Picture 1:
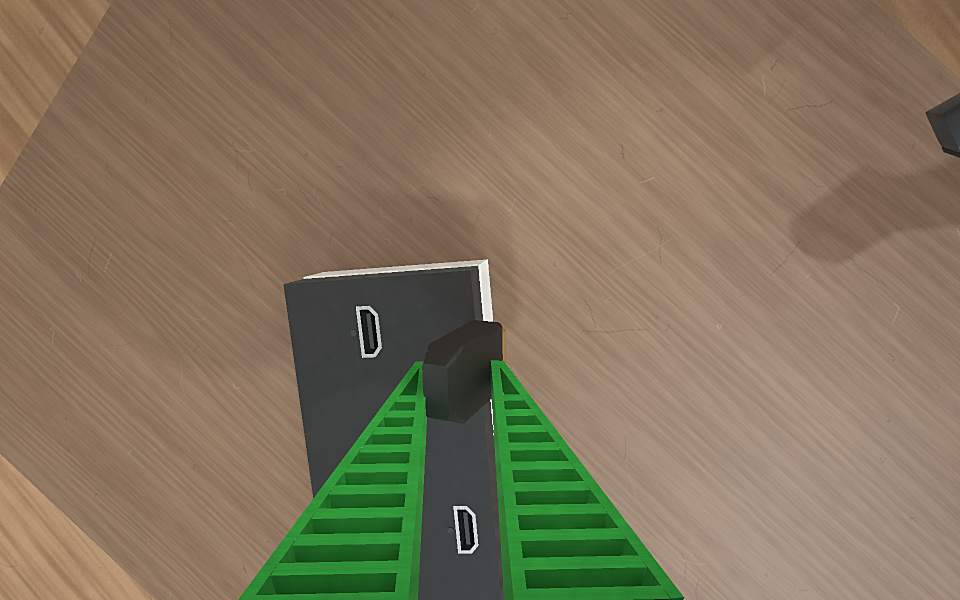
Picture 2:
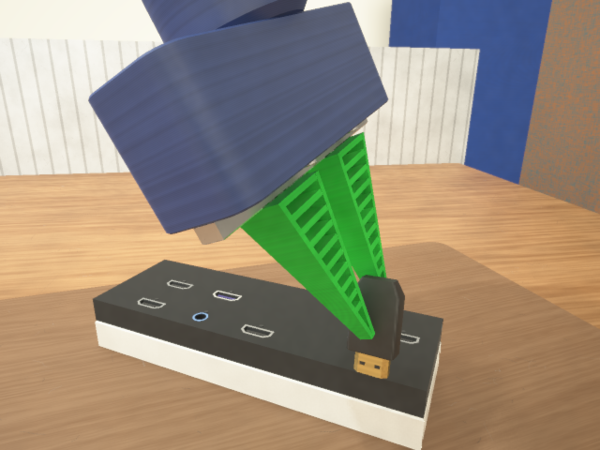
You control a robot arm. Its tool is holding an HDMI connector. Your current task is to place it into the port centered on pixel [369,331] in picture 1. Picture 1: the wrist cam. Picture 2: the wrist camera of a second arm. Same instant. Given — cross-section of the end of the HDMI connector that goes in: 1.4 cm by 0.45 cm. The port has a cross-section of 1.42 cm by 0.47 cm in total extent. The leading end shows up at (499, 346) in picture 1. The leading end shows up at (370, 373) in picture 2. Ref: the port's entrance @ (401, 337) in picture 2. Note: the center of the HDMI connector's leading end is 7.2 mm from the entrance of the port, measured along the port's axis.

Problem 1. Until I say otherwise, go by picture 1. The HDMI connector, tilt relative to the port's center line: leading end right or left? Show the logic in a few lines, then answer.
Leading end at (499, 346)
30 mm back along its center line: (452, 379)
If it were straight, that would be at (482, 375)
The difference has a component of 30.7 px left
At about 4.09 px/mm, that's 30.7 / 4.09 = 7.5 mm
Its tail end leans asin(7.5 / 30) = 14° that way, so its leading end points right
=> Right

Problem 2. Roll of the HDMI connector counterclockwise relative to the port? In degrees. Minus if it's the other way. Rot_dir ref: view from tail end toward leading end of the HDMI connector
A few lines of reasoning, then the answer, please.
Across its leading end, its midline runs from (499, 322) to (499, 369)
Matched to the port, that would run from (497, 322) to (501, 369)
So it's rolled about 5° clockwise
=> -5

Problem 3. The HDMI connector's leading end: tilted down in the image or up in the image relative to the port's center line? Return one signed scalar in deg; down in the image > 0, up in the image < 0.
-3

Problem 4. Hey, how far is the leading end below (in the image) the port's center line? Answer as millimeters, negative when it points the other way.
1.2
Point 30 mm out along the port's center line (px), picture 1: (329, 355)
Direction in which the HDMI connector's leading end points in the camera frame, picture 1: [0.41, -0.20, 0.89]
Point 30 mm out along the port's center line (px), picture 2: (407, 281)
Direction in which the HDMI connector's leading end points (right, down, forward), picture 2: [-0.08, 0.99, 0.09]
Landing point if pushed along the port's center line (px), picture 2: (369, 388)
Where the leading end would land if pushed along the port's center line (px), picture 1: (502, 340)

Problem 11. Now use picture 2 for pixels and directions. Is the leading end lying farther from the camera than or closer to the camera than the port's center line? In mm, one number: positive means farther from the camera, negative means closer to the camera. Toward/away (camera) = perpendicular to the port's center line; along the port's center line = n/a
-40.3

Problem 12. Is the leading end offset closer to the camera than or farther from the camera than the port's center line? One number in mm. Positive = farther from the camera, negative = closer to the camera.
-40.3
